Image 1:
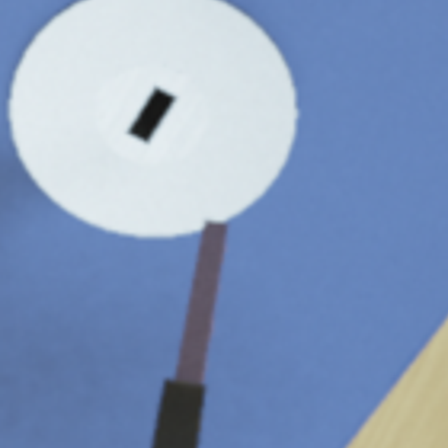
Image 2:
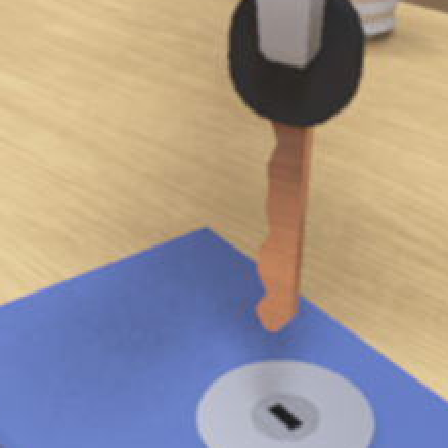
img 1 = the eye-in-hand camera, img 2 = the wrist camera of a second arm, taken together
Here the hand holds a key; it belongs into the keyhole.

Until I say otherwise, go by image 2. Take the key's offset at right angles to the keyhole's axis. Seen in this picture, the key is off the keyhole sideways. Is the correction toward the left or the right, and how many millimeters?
Toward the right, 3 mm

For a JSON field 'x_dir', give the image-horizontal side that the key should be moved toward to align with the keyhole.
right

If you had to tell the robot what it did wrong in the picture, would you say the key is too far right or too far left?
I'd say it's too far left.

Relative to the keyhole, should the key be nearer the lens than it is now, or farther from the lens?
Farther

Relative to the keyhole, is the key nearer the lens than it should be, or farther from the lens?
Nearer

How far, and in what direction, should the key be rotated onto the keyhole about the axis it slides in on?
24 degrees clockwise

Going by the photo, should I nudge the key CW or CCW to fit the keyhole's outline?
Nudge it 24° CW.

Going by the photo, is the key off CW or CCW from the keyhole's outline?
It's off 24° CCW.

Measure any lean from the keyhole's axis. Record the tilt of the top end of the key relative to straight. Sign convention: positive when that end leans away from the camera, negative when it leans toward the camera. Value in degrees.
5°
